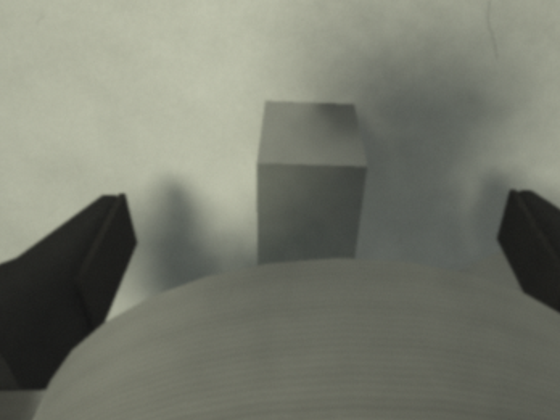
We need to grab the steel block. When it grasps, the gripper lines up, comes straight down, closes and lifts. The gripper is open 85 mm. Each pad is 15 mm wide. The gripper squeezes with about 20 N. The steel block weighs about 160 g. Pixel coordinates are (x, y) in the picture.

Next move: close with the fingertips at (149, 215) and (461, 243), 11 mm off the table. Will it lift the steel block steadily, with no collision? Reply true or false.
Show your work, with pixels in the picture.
Way in: clear.
The fingers overlap it by 17 mm from their tips.
Width at the pads: 22 mm
Once gripped, the pads press on it head-on.
Weight: about 160 g
Center of mass: (307, 186), 14 mm horizontally from the middle of where it's gripped
The pads can hold that.
Answer: true
